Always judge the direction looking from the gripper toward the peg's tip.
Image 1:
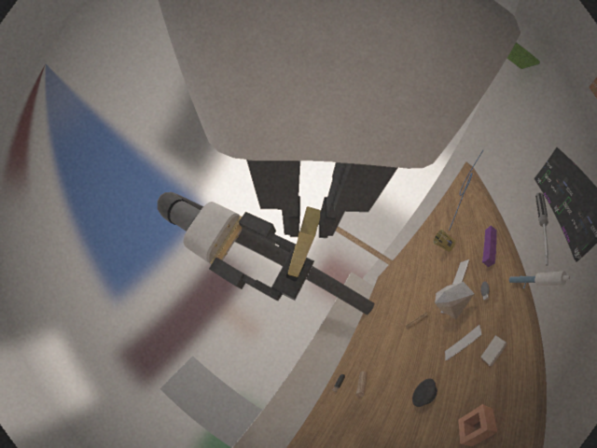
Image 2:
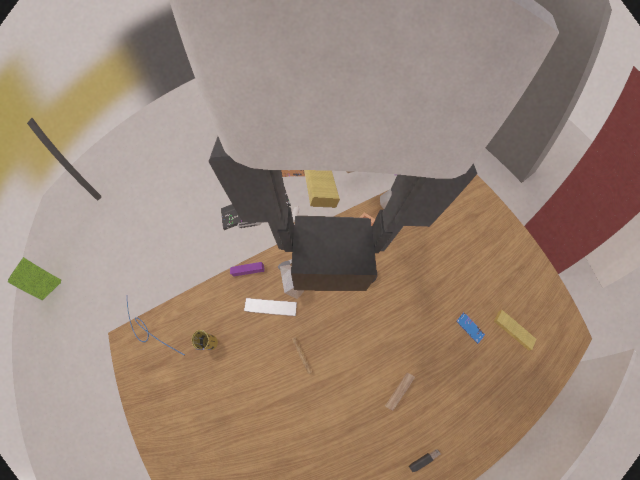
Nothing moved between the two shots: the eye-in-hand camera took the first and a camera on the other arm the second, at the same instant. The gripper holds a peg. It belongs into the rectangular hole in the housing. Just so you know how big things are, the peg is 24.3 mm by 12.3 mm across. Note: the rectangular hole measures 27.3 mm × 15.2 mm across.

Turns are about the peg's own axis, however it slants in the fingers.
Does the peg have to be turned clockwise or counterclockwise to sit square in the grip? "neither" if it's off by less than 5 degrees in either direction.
Counterclockwise
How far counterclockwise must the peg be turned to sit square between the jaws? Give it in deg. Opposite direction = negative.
12.8
